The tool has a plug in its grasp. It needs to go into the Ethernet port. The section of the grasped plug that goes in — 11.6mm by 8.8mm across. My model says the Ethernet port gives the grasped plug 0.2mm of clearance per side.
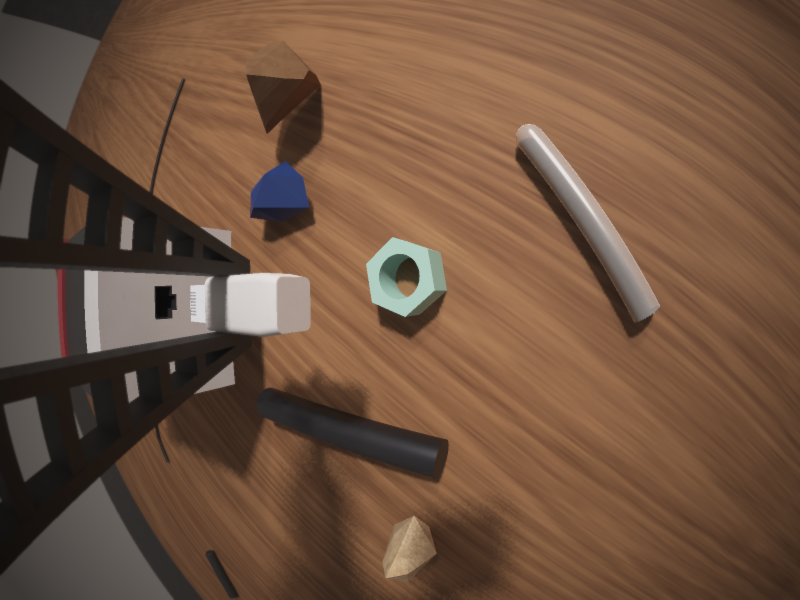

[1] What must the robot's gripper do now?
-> It's lined up and straight, so guide it straight in.
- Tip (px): [198, 303]
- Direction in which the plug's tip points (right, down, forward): [-0.89, 0.00, 0.45]
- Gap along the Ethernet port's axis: 29 mm
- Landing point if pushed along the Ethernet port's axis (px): [163, 302]
